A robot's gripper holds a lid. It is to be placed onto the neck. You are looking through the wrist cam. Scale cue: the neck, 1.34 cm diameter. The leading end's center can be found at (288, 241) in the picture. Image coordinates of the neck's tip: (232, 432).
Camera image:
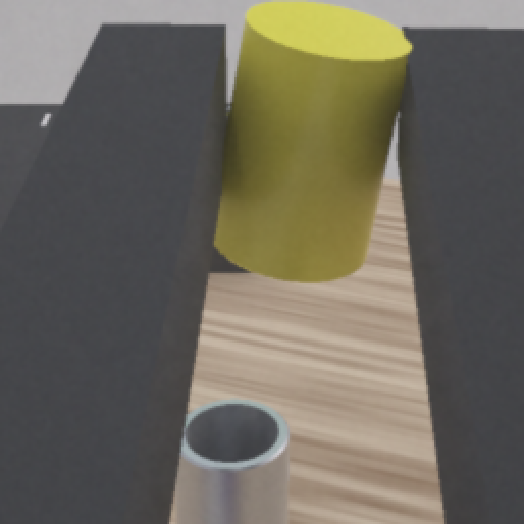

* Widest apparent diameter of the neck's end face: 115 px
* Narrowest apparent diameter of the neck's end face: 72 px
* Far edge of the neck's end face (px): (233, 397)
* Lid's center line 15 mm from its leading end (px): (312, 116)
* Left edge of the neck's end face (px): (174, 433)
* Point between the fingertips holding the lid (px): (313, 88)
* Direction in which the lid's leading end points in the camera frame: [-0.18, 0.94, 0.29]
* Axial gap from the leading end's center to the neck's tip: 26 mm
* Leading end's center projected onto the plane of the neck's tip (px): (286, 441)

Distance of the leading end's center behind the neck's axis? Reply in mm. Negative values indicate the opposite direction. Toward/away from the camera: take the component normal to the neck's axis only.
-2

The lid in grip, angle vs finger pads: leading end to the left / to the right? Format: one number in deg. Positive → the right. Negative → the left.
-9

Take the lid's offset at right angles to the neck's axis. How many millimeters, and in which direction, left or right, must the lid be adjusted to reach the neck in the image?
6 mm, left
